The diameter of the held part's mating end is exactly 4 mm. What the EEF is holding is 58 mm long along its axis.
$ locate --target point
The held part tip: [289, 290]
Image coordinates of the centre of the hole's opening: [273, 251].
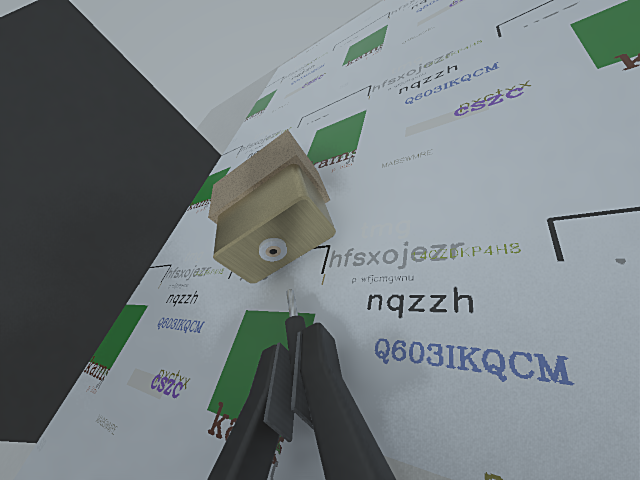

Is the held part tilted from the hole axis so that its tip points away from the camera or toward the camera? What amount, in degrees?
0.0 deg
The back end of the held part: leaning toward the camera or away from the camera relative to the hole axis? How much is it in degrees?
0.0 deg
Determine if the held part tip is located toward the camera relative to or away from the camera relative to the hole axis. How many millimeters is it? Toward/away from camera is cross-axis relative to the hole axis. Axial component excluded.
away, 9.8 mm
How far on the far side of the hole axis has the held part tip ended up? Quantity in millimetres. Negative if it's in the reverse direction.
9.8
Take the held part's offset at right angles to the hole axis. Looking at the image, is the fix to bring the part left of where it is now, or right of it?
The fix is to bring it left.
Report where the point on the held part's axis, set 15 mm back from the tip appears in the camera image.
[293, 315]
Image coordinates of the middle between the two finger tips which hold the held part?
[297, 346]
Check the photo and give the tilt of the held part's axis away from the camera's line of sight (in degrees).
52.5 deg
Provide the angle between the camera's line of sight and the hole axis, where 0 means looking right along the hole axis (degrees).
43.8 deg
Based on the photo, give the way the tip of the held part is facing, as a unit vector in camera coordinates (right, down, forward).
[-0.20, -0.66, 0.73]
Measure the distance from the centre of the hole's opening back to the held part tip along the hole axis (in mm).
20.6 mm
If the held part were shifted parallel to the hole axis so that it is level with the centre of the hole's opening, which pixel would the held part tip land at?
[285, 262]
